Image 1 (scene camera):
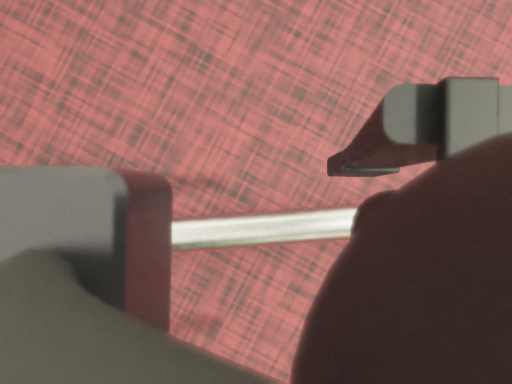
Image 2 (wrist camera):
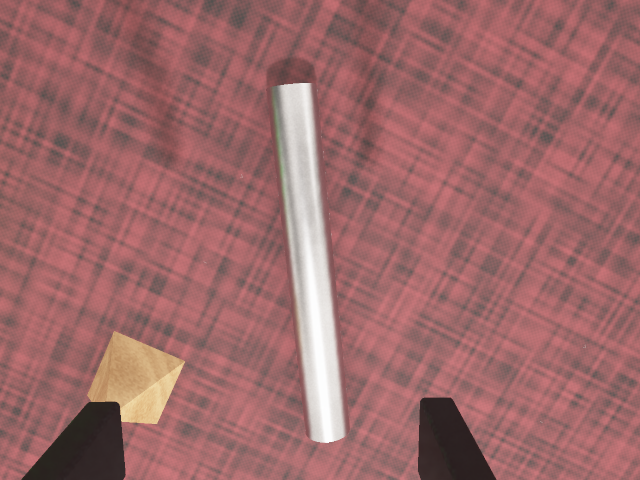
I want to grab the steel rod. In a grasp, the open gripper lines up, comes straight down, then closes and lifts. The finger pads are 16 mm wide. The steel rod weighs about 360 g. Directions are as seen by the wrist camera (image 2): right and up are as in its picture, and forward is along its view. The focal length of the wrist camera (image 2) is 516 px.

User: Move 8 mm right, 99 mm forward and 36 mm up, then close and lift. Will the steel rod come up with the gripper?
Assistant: Yes

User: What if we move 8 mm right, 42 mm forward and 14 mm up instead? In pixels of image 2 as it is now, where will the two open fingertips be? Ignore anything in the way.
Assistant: (202, 340) and (420, 337)

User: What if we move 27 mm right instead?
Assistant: (244, 439) and (538, 435)

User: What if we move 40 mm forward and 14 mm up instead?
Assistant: (173, 343) and (393, 341)

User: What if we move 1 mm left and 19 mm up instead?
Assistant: (120, 354) and (415, 350)

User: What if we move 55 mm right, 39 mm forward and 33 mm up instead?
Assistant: (353, 280) and (573, 277)
